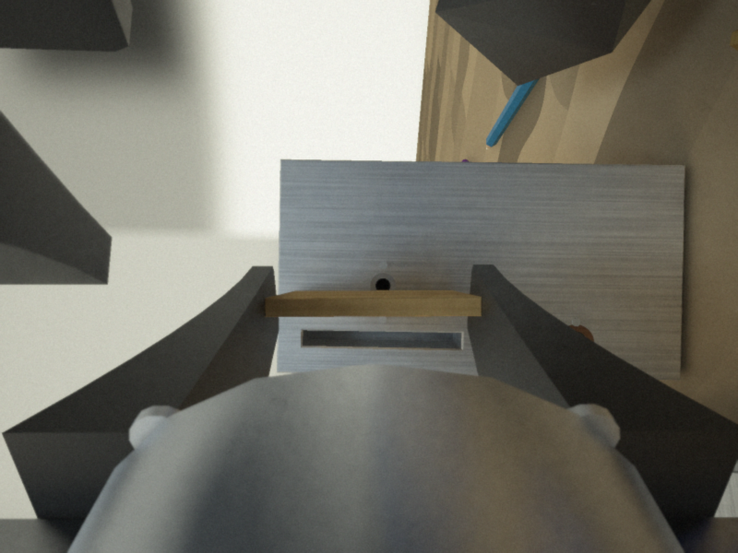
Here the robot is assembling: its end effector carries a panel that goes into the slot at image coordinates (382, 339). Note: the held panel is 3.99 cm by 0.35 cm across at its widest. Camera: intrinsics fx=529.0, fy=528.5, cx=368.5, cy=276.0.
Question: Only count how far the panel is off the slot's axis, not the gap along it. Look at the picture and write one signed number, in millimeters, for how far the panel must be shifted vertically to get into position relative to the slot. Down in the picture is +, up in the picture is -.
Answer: +11 mm
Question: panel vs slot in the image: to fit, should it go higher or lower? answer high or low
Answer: low
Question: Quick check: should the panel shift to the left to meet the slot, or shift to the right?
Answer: It should shift to the right.
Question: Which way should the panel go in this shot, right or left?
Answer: It should go right.
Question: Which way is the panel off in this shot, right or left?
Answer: It's off to the left.
